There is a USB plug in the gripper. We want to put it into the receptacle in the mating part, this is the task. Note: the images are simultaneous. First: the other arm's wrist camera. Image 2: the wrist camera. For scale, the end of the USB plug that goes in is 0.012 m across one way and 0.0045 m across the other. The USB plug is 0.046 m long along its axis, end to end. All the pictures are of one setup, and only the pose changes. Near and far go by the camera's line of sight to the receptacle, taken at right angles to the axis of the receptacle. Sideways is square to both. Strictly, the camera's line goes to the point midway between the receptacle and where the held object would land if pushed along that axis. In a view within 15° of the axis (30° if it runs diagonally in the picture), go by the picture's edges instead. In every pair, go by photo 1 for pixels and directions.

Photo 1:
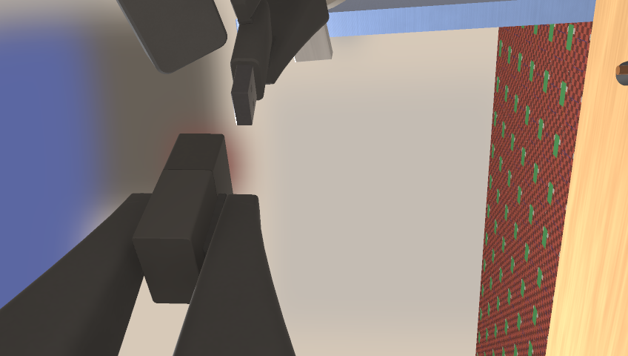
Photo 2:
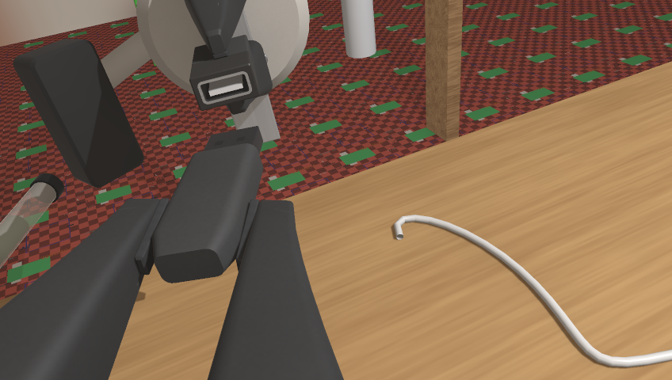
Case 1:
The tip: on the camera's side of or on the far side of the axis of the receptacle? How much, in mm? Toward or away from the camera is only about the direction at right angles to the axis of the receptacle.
far side, 0.4 mm

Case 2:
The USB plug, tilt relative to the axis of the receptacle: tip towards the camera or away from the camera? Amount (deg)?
away, 11°

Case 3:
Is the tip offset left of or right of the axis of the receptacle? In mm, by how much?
right, 3.9 mm

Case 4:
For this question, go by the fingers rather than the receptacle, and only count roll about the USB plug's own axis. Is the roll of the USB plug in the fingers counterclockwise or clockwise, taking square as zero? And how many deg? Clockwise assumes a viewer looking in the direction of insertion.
counterclockwise, 11°

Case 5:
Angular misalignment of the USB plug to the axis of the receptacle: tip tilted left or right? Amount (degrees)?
right, 4°
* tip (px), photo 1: (241, 109)

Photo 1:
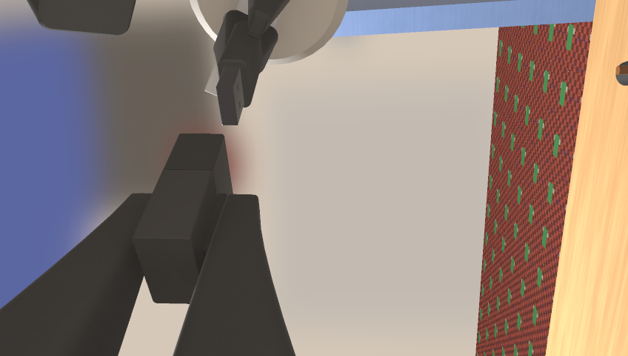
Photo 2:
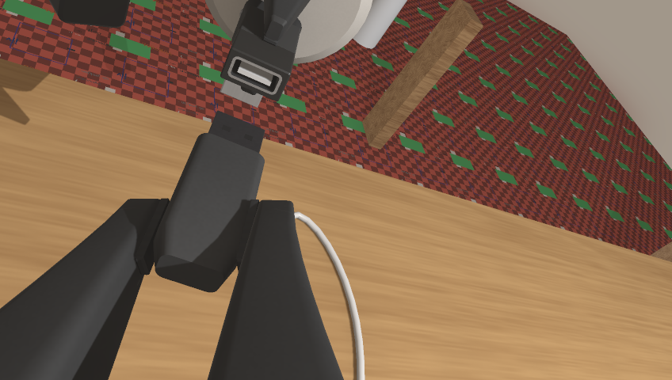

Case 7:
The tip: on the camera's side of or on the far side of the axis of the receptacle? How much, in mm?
far side, 0.1 mm

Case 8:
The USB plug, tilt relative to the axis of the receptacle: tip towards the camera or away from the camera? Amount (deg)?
0°

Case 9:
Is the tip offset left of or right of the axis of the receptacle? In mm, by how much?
0.0 mm

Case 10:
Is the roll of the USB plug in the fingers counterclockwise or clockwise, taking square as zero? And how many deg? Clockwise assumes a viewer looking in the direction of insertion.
clockwise, 27°

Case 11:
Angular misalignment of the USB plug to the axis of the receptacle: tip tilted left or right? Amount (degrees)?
0°
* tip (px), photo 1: (227, 106)

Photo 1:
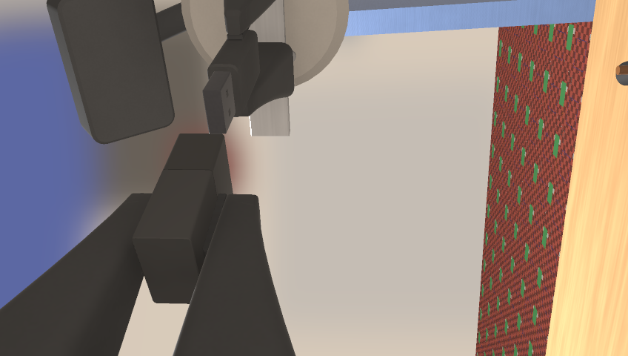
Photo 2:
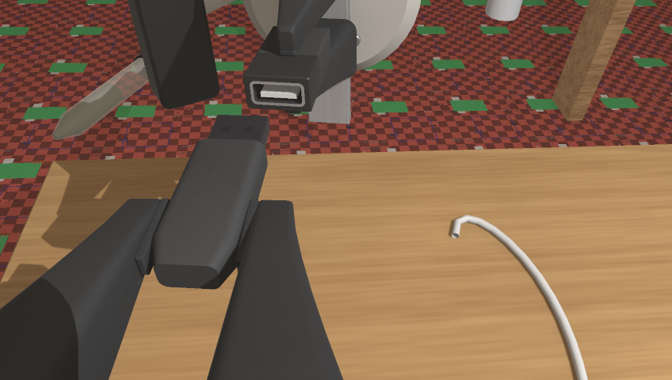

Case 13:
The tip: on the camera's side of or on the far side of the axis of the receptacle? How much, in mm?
camera's side, 3.4 mm

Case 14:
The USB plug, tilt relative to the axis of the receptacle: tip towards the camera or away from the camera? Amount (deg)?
towards, 3°

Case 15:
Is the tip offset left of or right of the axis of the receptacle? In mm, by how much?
left, 2.5 mm

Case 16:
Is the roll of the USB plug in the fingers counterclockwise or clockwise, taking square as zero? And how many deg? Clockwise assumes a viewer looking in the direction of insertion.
0°

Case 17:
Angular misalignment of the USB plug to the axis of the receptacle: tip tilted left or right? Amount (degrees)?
left, 4°
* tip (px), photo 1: (214, 112)

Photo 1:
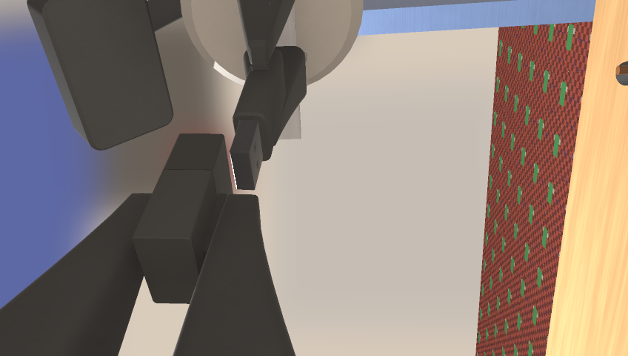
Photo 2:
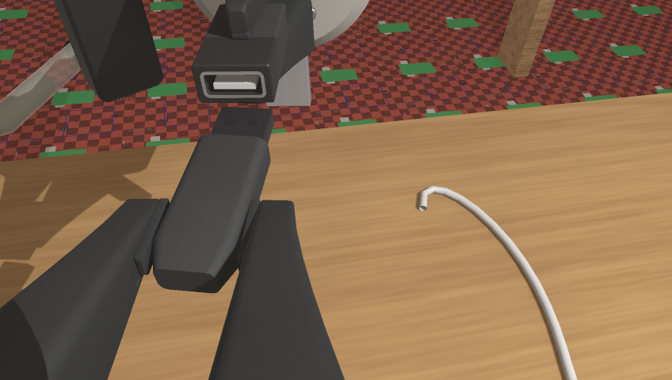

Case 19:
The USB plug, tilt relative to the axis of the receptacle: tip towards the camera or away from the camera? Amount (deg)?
away, 6°

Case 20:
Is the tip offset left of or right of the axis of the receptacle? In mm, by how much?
right, 8.0 mm

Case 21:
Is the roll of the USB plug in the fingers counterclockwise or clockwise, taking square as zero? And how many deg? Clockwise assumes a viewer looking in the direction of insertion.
0°

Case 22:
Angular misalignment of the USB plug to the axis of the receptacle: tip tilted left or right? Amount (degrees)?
left, 1°
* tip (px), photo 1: (242, 171)

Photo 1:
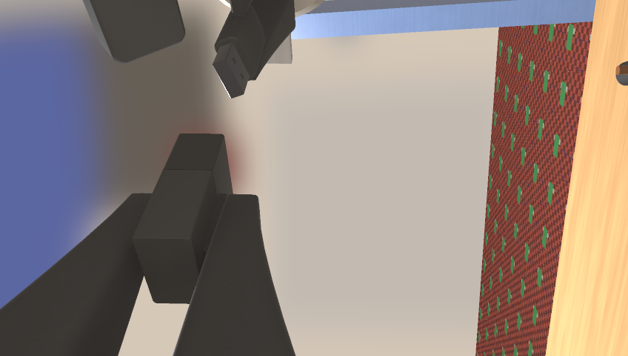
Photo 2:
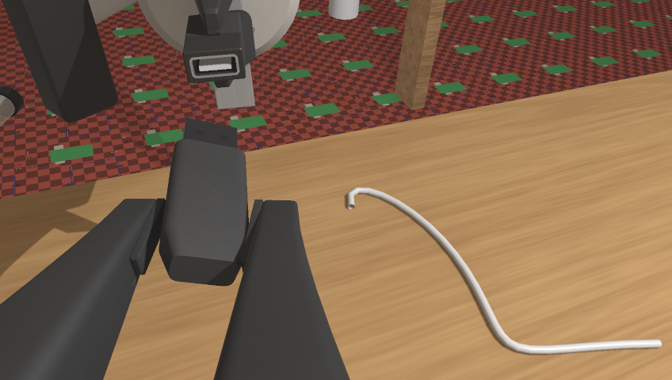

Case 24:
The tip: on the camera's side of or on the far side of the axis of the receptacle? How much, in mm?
far side, 1.0 mm

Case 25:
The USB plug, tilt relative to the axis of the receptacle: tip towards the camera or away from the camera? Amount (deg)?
0°

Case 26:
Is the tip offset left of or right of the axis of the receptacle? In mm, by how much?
left, 2.2 mm

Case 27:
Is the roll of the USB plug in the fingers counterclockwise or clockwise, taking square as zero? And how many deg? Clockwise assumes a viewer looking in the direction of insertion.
clockwise, 20°

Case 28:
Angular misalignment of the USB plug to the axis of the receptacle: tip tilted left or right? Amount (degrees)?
0°
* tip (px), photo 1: (228, 79)
